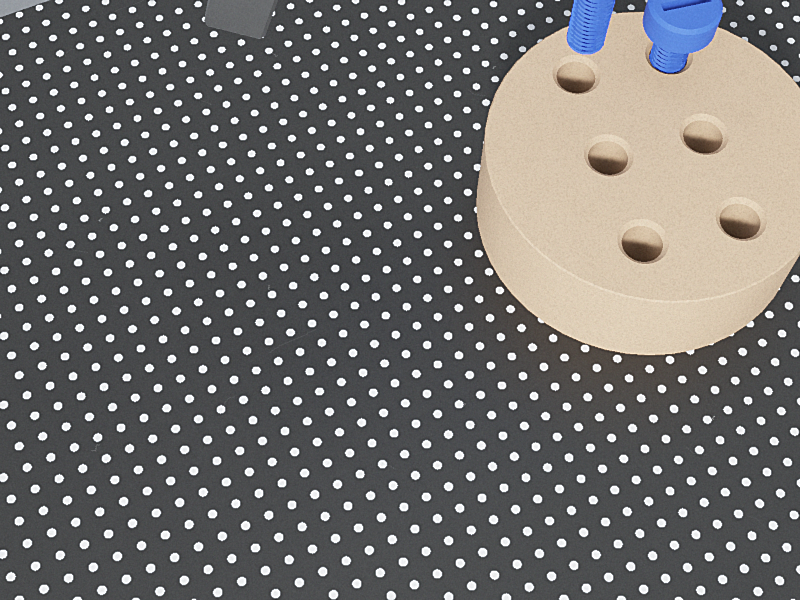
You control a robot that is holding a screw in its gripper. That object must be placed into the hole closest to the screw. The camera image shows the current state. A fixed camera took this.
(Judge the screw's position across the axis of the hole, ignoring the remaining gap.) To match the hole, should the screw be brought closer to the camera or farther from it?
Farther
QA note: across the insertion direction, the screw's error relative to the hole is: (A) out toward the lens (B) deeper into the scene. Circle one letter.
A
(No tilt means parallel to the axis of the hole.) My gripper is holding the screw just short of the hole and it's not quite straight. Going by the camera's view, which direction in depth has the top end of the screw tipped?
Toward the camera
